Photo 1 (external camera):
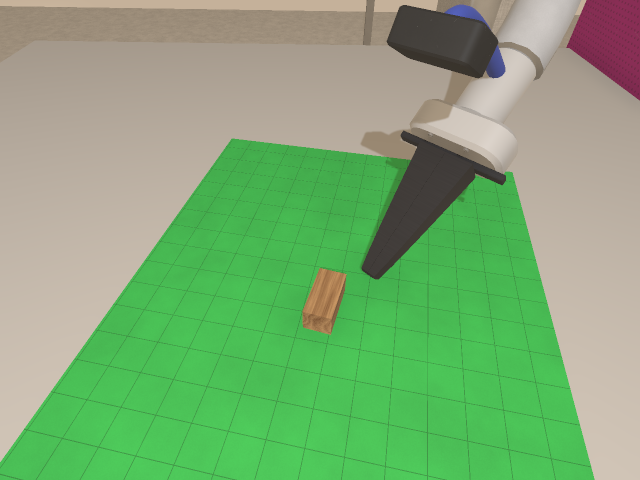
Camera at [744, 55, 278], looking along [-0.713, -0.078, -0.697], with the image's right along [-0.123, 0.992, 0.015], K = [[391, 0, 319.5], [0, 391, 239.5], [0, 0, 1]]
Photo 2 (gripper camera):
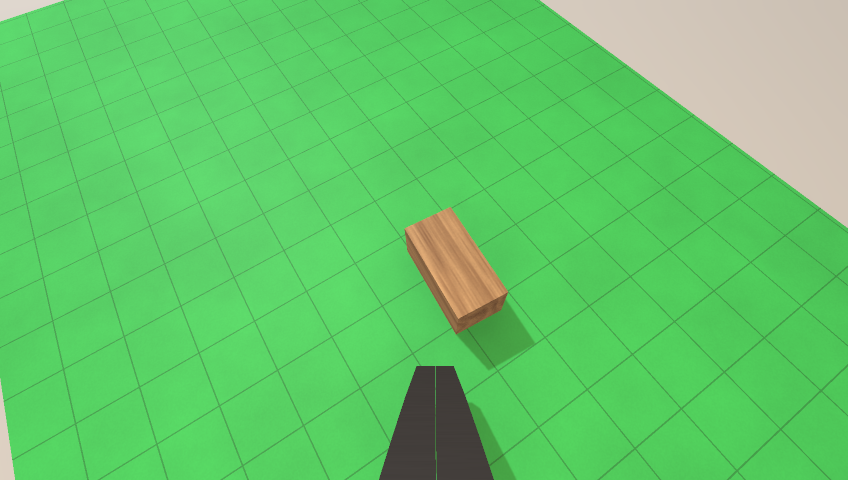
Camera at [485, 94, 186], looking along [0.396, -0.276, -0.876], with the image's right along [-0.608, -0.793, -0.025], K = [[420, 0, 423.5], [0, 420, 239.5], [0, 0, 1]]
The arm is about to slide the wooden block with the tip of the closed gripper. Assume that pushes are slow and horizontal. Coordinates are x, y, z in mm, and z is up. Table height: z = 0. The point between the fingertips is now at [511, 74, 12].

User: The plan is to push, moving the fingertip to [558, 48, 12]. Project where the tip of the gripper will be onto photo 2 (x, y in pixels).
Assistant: [415, 258]

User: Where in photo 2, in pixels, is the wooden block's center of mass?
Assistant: [453, 269]

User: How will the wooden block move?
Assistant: It slides, and turns clockwise by about 10° (seen from above).
